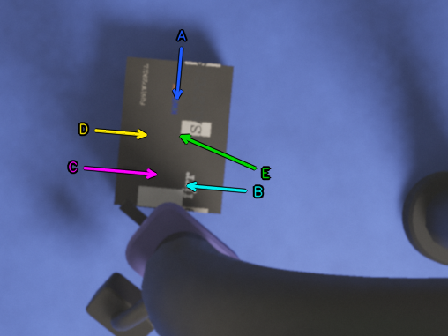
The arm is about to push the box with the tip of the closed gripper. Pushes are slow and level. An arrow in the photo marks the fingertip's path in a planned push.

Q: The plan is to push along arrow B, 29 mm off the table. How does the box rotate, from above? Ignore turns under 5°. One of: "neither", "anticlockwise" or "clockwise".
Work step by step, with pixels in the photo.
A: The push goes from [245, 190] to [188, 185].
In the photo, it goes mostly left.
The center of mass is at [173, 135].
The push's line passes below the center of mass.
Pushing left, below the center of mass, turns it clockwise.
Answer: clockwise
